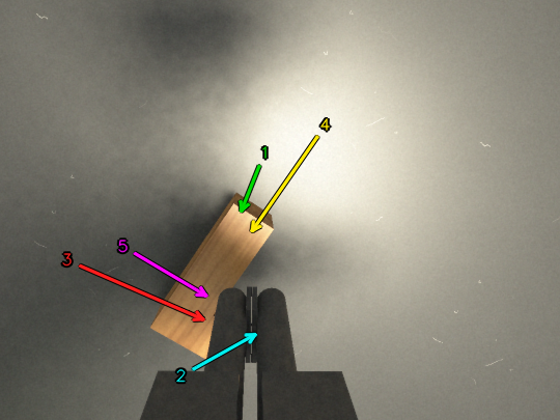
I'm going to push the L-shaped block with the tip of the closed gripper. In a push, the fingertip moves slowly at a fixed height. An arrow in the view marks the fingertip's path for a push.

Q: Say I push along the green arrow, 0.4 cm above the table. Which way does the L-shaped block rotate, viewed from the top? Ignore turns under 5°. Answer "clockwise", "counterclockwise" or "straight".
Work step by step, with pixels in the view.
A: The push goes from (259, 166) to (241, 210).
In the view, it goes mostly down.
The center of mass is at (214, 282). Projected to the push's height, it's at (216, 275).
The push's line passes through the center of mass.
Pushing down, through the center of mass, slides it with almost no turn.
Answer: straight
